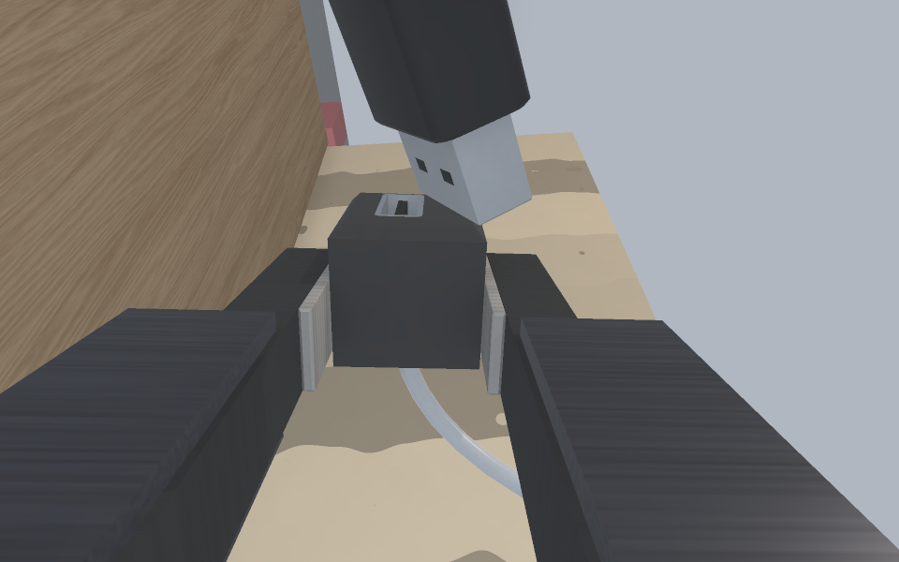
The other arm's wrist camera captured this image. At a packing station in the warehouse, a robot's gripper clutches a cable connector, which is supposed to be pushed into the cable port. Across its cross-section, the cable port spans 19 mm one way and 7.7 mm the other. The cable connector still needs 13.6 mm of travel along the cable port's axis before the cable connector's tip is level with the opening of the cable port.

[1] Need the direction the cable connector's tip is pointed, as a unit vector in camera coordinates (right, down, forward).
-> [0.31, 0.82, 0.48]

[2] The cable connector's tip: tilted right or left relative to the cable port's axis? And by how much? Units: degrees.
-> right, 20.0°

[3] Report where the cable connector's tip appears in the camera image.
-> [471, 195]

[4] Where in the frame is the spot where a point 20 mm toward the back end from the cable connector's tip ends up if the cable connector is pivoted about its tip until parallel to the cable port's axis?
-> [479, 27]

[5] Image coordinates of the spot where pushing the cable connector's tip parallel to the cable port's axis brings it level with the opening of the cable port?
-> [466, 292]

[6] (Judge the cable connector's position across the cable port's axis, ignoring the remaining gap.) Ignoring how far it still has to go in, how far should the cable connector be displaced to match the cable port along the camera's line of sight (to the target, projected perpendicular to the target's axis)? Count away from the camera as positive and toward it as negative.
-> +51.9 mm

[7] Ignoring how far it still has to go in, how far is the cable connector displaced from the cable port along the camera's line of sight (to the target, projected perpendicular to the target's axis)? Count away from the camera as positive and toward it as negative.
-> -51.9 mm

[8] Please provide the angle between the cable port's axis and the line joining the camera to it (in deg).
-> 76.8°

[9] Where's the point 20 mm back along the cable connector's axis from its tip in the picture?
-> [420, 37]

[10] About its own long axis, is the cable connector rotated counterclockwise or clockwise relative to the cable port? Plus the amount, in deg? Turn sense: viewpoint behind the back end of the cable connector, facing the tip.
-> counterclockwise, 22.7°

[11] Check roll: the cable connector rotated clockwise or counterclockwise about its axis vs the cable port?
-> counterclockwise

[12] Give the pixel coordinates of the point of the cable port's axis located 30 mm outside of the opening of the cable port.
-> [401, 61]

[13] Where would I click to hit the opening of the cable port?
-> [401, 204]

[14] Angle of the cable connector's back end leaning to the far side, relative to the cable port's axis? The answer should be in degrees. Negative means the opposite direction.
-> -8.8

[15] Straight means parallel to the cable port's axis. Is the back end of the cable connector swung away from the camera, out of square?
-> No

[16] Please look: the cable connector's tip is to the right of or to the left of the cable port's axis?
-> right

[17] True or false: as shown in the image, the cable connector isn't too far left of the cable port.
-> True

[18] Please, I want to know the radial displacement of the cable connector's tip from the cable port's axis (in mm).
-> 53.2 mm
